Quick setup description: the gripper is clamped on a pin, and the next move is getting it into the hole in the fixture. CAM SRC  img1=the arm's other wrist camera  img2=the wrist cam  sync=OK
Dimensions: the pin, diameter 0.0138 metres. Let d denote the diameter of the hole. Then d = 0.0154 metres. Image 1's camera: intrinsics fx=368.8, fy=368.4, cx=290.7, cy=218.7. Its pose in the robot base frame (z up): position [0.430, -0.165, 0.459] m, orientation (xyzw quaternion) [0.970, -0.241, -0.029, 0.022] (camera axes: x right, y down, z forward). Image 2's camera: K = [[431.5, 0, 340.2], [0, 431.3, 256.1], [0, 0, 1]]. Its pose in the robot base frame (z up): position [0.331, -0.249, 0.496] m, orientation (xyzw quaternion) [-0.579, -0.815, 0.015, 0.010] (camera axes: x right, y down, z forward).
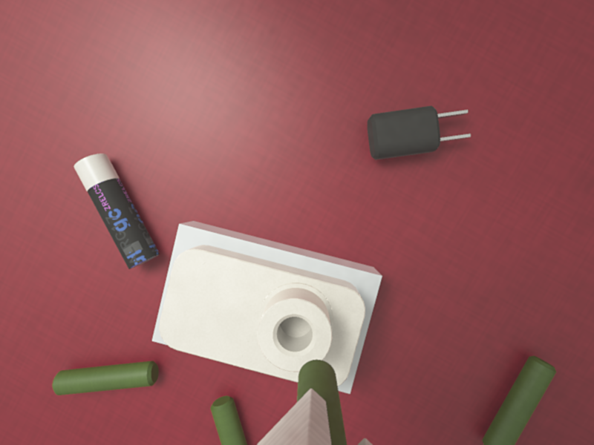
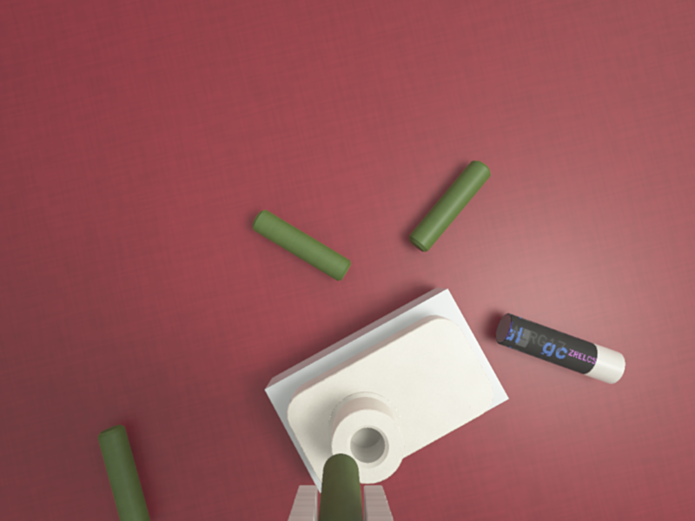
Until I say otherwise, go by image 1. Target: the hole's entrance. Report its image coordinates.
[294, 335]
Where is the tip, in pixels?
[317, 375]
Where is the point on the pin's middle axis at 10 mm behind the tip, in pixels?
[317, 389]
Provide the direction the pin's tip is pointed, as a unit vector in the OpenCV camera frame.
[0.04, -0.06, 1.00]
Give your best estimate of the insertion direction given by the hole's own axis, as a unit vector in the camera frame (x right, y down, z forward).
[0.04, -0.06, 1.00]
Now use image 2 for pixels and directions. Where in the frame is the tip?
[340, 469]
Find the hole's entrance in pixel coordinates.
[367, 446]
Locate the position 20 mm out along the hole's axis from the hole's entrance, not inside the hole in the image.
[370, 467]
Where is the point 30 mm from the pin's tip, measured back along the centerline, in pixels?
[340, 513]
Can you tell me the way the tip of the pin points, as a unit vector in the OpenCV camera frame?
[0.00, 0.04, 1.00]
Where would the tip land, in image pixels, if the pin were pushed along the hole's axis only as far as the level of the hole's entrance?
[340, 448]
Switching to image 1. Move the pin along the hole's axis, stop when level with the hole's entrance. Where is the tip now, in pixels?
[315, 353]
